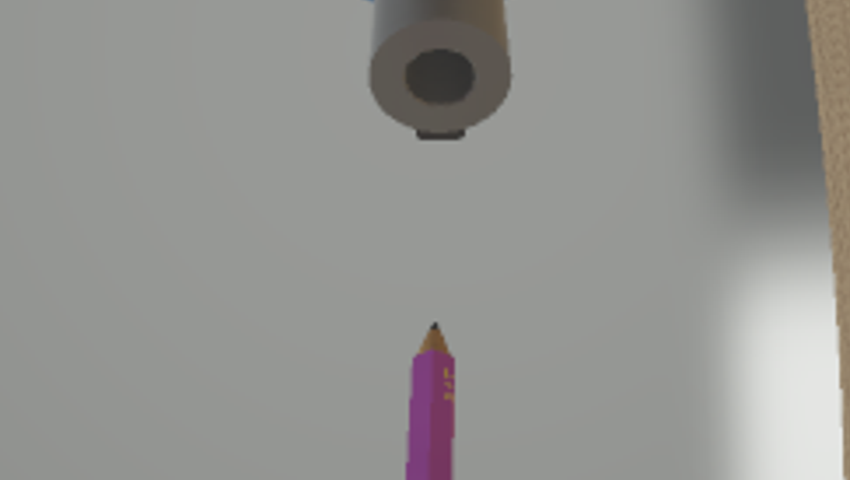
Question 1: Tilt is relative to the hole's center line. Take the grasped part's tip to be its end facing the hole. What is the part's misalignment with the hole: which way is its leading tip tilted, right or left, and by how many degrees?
Right, 2 degrees
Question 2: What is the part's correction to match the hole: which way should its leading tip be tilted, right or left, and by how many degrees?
Left, 2 degrees
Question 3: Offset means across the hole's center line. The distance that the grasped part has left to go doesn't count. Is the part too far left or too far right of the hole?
left
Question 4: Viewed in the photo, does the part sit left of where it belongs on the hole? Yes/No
Yes
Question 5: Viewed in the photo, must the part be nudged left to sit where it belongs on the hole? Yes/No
No
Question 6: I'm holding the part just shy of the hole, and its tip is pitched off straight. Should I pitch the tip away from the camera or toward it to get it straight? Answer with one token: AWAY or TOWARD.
TOWARD
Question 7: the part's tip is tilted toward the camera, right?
no
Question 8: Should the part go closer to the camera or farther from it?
Closer
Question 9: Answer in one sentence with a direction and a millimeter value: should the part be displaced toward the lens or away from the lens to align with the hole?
It should be displaced 31.8 mm toward the lens.
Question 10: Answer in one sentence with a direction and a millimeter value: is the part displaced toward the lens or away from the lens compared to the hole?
It is displaced 31.8 mm away from the lens.
